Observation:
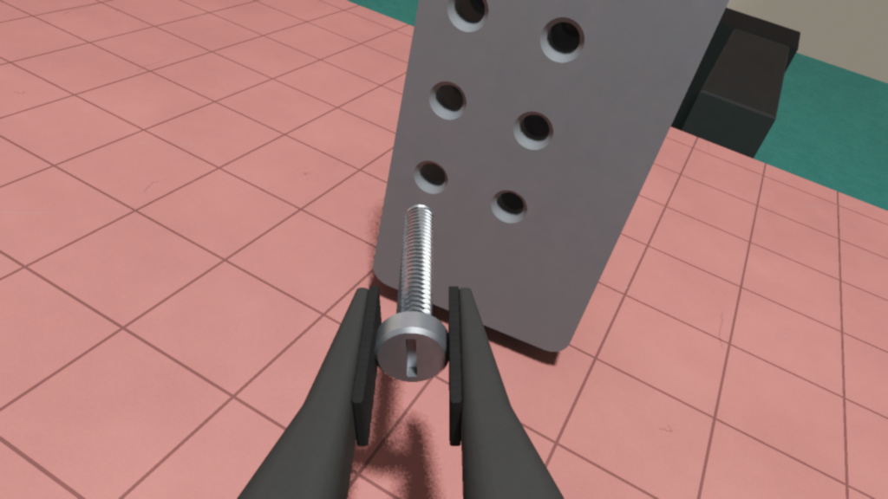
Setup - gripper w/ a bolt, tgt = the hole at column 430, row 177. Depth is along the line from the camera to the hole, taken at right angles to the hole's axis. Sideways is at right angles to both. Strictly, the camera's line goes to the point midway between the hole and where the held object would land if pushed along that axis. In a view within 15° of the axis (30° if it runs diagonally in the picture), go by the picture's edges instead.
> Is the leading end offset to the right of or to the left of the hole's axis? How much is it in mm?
4.7 mm right

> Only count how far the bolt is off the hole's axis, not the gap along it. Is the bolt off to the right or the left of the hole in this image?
The right

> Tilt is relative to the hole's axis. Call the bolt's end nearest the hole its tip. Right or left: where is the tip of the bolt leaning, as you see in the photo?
left

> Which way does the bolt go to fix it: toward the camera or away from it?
Away from the camera, 8.4 mm.
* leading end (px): (419, 216)
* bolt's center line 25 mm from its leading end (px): (416, 271)
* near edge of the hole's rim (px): (437, 168)
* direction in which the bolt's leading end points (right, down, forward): [0.00, -0.57, 0.82]
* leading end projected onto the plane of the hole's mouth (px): (456, 169)
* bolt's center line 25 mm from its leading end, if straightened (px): (380, 266)
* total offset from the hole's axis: 9.6 mm
